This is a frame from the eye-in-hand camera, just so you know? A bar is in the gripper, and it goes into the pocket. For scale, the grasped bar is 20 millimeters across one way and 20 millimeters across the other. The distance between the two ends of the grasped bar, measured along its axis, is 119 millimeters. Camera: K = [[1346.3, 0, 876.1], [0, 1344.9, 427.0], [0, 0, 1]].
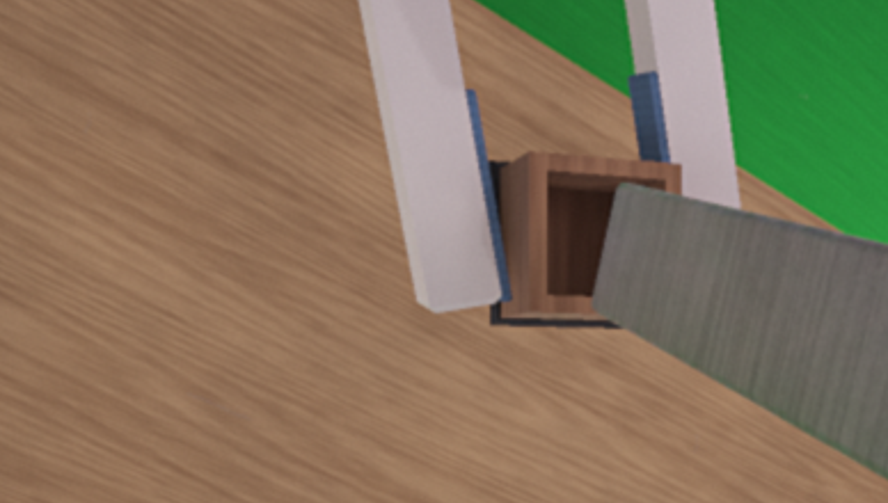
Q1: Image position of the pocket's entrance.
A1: [607, 236]
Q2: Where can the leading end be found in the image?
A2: [667, 260]
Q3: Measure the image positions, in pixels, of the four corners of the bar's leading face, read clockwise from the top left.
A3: [618, 180], [742, 211], [712, 336], [589, 311]
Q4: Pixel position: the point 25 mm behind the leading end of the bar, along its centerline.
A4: [723, 282]
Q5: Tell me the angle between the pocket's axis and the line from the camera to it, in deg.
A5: 18
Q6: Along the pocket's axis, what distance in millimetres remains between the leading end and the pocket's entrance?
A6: 25 mm
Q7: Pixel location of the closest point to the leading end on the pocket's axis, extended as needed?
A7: [655, 221]
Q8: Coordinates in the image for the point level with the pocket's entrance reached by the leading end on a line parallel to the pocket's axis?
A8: [618, 271]
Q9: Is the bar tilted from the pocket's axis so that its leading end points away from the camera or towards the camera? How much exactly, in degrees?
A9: 5 deg away
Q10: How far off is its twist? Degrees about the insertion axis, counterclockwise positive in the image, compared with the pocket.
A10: -10
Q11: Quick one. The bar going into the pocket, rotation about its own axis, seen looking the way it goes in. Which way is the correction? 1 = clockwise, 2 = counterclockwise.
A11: 2
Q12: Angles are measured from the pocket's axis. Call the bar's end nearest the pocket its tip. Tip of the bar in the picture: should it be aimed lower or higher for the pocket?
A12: lower
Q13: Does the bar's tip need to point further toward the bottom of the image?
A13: Yes
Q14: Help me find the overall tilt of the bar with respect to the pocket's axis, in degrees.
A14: 11
